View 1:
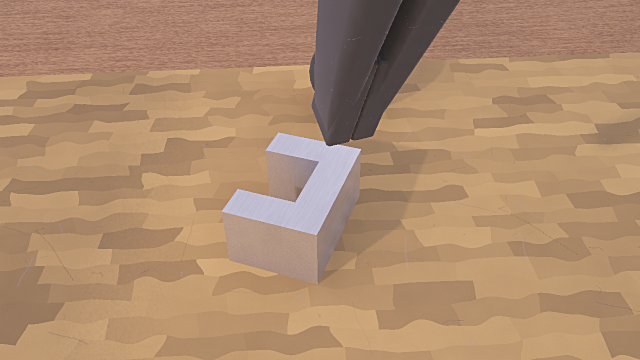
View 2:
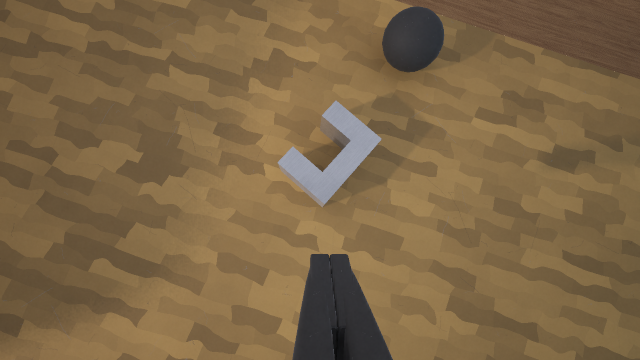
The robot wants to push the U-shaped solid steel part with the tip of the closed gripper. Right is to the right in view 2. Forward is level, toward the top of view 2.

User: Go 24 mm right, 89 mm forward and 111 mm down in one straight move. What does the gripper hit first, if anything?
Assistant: The U-shaped solid steel part
